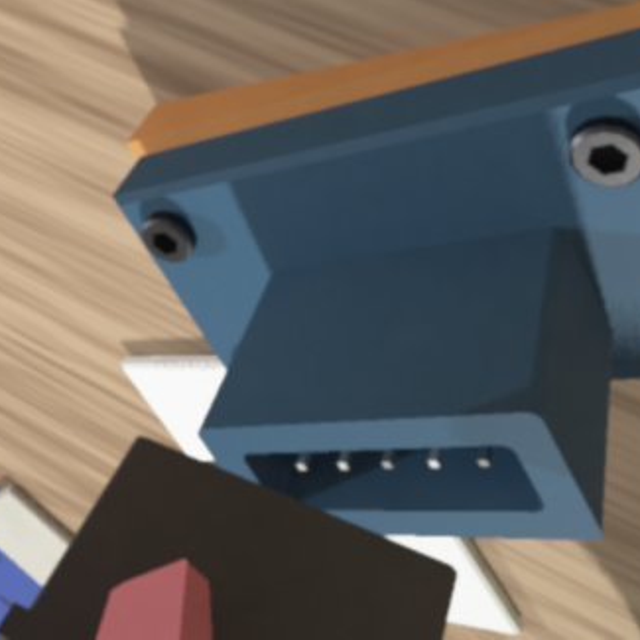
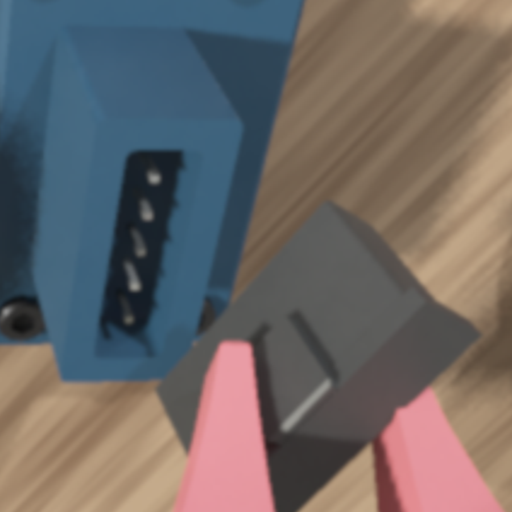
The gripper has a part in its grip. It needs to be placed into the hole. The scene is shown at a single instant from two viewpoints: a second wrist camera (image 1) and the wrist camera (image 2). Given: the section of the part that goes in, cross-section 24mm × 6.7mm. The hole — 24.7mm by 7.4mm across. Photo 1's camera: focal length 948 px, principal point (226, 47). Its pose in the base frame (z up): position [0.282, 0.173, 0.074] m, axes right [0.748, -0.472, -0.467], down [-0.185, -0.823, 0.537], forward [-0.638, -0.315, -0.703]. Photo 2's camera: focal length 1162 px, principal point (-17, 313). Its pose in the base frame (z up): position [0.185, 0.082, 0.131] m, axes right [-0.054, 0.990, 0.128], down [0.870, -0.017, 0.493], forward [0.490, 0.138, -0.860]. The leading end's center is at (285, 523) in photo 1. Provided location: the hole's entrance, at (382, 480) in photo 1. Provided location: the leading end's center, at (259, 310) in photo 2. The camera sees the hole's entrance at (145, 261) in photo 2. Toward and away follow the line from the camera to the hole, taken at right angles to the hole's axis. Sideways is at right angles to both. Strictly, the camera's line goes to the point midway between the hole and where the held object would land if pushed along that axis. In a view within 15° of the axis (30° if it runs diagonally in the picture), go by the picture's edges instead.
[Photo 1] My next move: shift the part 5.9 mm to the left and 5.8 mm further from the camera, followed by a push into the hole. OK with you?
No. That move goes the wrong way. Swing the part's rear end 3 deg to the right and 4 deg further from the camera, pivoting on its leading end. Turn it 31 deg anticlockwise, as seen from its rear end. Move the part 5.9 mm to the right and 5.8 mm further from the camera. Then push it straight in.
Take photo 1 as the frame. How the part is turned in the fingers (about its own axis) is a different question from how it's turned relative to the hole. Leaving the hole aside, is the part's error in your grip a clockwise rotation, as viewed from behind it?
Yes
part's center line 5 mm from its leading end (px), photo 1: (259, 586)
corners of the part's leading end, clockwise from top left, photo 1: (137, 430), (460, 565), (445, 623), (137, 488)
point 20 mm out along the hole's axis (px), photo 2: (199, 396)
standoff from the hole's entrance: 10.0 mm
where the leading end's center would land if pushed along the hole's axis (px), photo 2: (228, 249)
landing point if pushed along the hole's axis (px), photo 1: (324, 410)
